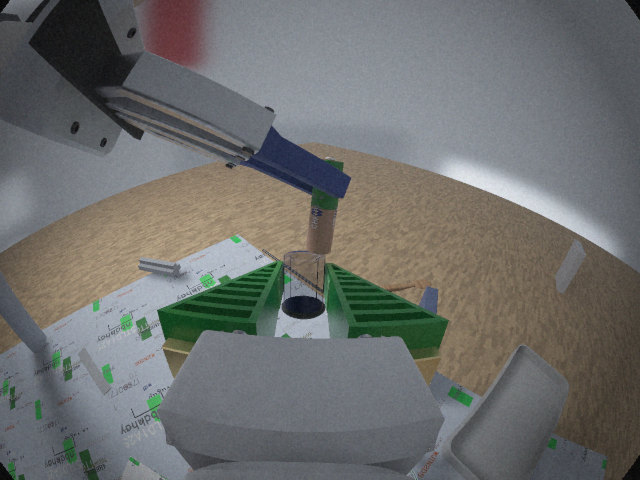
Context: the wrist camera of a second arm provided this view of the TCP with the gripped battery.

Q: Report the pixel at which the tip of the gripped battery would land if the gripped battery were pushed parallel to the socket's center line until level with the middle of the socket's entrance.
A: (317, 258)
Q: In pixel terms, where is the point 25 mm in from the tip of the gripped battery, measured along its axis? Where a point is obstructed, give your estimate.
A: (324, 206)
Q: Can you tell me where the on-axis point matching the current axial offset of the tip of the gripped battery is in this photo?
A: (304, 247)
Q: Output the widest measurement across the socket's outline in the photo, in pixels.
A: 28
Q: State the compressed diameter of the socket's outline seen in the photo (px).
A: 7
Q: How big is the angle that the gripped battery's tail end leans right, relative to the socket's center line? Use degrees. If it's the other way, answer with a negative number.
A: +5
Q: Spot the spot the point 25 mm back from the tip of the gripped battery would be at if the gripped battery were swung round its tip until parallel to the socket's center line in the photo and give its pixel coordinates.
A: (320, 205)
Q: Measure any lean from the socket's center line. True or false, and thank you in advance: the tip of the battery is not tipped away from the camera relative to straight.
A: False
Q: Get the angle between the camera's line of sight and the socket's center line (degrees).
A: 75
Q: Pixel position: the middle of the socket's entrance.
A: (304, 255)
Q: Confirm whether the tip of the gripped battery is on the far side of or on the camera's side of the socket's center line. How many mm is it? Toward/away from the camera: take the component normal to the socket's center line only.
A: Hard to tell from this view: somewhere between 7.0 mm to the camera's side and 2.0 mm to the far side. A closer look or another angle would help.
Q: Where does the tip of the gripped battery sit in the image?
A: (318, 249)
